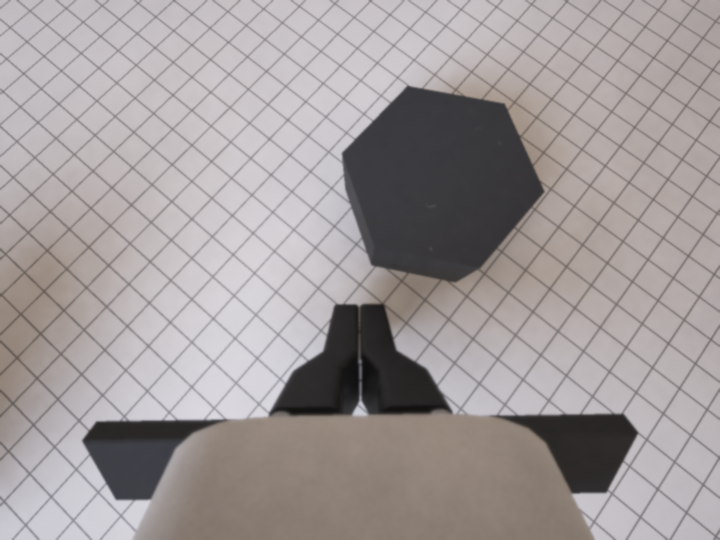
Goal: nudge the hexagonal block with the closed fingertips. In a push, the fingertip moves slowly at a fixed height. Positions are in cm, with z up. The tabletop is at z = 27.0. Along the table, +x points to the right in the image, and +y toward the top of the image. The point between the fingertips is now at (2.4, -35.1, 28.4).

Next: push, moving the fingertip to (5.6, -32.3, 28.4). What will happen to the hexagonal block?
It slides, and turns counterclockwise by about 20° (seen from above).
